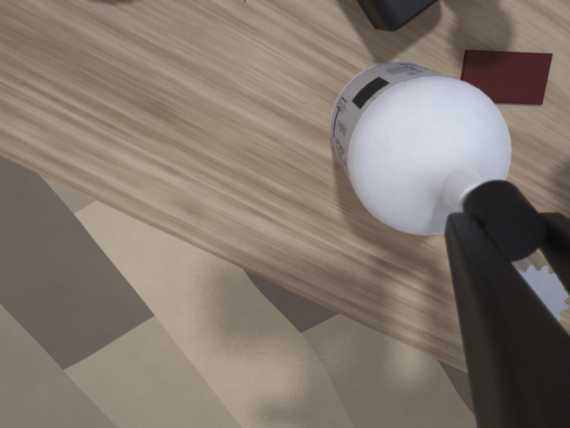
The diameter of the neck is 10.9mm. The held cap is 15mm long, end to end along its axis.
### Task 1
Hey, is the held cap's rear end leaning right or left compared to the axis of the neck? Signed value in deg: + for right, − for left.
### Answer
-2
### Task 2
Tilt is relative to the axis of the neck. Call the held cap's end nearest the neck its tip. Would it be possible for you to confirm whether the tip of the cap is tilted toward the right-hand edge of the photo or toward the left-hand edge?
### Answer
It is tilted toward the right-hand edge.
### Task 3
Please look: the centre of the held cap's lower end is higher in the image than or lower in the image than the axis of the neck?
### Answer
Higher
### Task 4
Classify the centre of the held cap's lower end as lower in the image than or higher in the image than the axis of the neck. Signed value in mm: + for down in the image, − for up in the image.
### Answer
-1.5
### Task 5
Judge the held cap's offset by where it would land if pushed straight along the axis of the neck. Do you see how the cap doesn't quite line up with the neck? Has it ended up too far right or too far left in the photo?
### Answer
It's ended up too far right.
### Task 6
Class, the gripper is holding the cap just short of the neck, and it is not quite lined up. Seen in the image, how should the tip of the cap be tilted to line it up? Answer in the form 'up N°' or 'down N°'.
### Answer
down 8°
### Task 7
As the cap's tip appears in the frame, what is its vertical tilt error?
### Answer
Tip tilted up
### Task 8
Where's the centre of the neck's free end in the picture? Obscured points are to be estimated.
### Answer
(479, 203)
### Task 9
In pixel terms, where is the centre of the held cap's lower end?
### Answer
(492, 205)
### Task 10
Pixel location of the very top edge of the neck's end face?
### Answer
(482, 183)
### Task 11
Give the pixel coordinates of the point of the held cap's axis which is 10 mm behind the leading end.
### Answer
(506, 225)
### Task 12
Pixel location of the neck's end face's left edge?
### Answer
(458, 203)
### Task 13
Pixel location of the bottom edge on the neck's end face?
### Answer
(477, 223)
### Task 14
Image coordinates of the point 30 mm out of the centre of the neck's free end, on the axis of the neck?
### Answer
(533, 251)
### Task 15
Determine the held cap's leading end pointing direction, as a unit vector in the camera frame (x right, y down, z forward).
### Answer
[0.00, -0.48, 0.88]
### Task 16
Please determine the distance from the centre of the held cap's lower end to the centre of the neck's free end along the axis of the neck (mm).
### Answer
5.7
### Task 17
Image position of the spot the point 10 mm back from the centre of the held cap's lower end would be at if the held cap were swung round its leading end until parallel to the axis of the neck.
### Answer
(508, 219)
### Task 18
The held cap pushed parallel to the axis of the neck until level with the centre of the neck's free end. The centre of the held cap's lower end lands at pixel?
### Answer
(483, 198)
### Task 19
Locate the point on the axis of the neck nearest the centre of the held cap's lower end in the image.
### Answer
(488, 211)
